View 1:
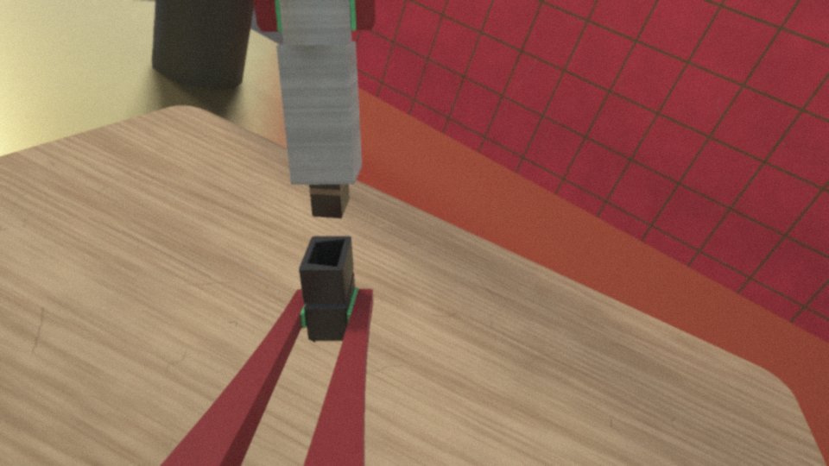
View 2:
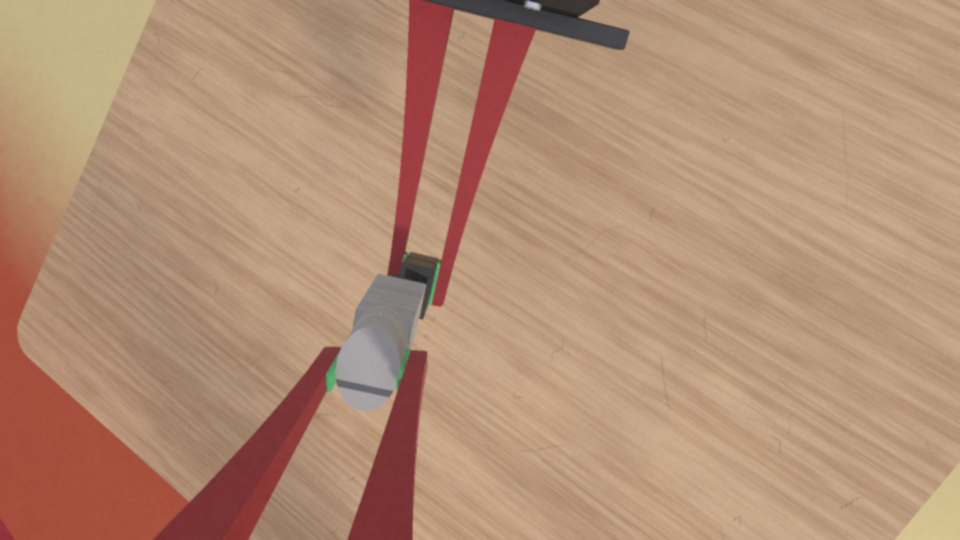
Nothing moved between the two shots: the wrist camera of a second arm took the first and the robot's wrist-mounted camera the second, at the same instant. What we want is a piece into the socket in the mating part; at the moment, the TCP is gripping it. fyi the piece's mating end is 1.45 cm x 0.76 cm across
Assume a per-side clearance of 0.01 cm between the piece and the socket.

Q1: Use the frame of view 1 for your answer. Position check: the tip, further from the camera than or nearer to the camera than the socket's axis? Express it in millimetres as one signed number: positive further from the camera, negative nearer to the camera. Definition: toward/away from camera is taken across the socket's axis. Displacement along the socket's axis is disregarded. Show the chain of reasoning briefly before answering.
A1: View 1: tip at (331, 209), socket at (326, 252)
View 2: tip at (401, 295), socket at (412, 291)
Let g be the gap along the axis, d the offset away from view 1's camera, and s the offset to the right in view 1
s ≈ 2.3 mm
In view 1 it looks 10.6 mm out along the axis: 0.87 g + 0.49 d = 10.6
In view 2 it looks 2.9 mm out along the axis: 0.24 g + 0.88 d + 0.42 s = 2.9
Solving: g = 12.9 mm, d = -1.3 mm
=> -1.3
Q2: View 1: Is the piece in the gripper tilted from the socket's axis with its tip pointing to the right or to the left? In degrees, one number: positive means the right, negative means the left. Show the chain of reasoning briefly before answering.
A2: Tip at (331, 209)
30 mm back along its center line: (321, 88)
If it were straight, that would be at (319, 90)
The difference has a component of 2.5 px to the right
At about 4.39 px/mm, that's 2.5 / 4.39 = 0.6 mm
Its back end leans asin(0.6 / 30) = 1° that way, so its tip points to the left
=> -1
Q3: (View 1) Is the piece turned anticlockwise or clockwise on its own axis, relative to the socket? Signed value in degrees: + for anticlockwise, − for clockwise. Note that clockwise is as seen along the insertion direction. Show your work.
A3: Across its tip, its midline runs from (317, 209) to (345, 209)
Matched to the socket, that would run from (317, 209) to (345, 209)
So it's rolled about 0°
=> 0
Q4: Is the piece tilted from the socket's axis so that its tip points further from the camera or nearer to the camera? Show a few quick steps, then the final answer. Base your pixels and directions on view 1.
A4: If it were straight, the piece would be seen about 65° from end-on
It's seen about 71° from end-on
Its back end leans 71 - 65 = 6° further from the camera, so its tip points nearer to the camera
=> Nearer
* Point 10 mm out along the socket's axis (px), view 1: (322, 218)
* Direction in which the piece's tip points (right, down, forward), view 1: [0.01, 0.93, 0.37]
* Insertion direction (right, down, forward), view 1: [0.01, 0.89, 0.46]
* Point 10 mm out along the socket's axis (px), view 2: (409, 297)
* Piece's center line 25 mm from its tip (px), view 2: (388, 323)
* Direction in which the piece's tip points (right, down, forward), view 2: [0.02, -0.28, 0.96]
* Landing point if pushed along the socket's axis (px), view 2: (406, 286)
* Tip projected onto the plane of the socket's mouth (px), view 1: (335, 253)
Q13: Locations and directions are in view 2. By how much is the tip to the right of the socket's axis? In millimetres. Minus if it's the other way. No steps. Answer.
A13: -2.3
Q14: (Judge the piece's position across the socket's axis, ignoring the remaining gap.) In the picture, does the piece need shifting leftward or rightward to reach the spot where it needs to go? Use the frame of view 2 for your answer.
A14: It needs shifting rightward.
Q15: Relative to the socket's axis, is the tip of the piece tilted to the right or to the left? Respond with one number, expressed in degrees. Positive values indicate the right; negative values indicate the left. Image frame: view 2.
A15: 1
